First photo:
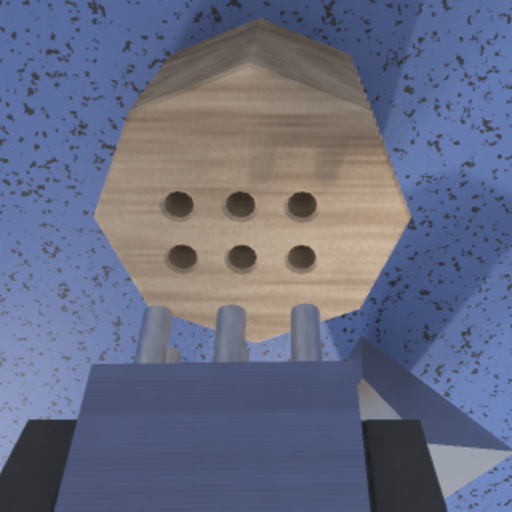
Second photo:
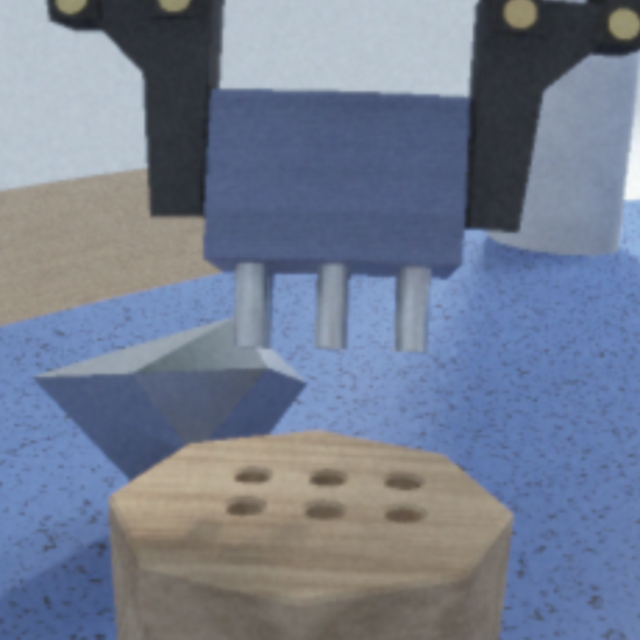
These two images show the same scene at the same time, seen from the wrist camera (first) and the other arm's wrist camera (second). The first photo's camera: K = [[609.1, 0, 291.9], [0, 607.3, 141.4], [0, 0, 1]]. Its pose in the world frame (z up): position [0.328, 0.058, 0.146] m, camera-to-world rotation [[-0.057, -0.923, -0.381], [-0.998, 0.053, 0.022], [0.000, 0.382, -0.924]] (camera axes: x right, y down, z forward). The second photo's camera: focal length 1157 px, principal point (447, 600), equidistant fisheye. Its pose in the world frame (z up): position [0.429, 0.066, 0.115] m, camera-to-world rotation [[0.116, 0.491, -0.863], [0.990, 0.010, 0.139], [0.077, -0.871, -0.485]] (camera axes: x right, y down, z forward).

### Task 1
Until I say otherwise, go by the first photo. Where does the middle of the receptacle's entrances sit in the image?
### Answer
(241, 233)
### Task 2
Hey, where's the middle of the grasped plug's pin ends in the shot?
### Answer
(233, 333)
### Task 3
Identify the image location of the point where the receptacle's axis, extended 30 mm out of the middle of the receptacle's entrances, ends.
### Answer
(226, 335)
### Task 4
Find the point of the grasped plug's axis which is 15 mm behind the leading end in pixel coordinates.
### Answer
(228, 421)
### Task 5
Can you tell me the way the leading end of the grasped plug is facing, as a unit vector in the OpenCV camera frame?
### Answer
[-0.02, -0.64, 0.76]
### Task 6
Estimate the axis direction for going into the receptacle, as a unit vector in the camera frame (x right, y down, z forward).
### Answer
[0.00, -0.38, 0.92]
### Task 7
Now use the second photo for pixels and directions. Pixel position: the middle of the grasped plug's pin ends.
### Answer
(331, 349)
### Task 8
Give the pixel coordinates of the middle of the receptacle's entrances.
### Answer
(325, 492)
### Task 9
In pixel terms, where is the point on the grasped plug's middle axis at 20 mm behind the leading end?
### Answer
(336, 220)
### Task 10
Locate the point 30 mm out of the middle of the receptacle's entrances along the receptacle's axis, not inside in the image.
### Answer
(333, 304)
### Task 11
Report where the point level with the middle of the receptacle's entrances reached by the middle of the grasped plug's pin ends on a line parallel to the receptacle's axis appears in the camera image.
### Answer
(326, 475)
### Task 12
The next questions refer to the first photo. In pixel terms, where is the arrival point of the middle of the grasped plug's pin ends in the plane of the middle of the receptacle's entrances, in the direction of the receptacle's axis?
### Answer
(243, 263)
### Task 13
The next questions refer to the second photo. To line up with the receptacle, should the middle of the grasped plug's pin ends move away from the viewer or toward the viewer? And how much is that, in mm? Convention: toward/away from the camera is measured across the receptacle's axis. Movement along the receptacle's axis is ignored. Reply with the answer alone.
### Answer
7.0 mm toward
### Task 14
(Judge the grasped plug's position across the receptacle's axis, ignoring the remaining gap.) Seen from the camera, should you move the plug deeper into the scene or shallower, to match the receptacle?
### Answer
Shallower
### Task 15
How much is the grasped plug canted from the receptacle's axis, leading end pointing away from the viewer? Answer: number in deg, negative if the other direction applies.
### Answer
-18
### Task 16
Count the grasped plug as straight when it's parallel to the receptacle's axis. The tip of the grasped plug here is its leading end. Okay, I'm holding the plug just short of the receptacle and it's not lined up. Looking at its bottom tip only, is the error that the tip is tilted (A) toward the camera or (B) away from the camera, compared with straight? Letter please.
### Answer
A
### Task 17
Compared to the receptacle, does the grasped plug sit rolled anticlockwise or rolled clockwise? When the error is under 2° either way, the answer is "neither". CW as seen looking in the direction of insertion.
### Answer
neither
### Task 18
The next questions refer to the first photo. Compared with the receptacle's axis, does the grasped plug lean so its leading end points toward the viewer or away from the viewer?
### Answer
toward
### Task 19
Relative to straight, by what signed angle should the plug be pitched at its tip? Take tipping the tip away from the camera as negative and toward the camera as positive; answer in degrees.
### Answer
-17°
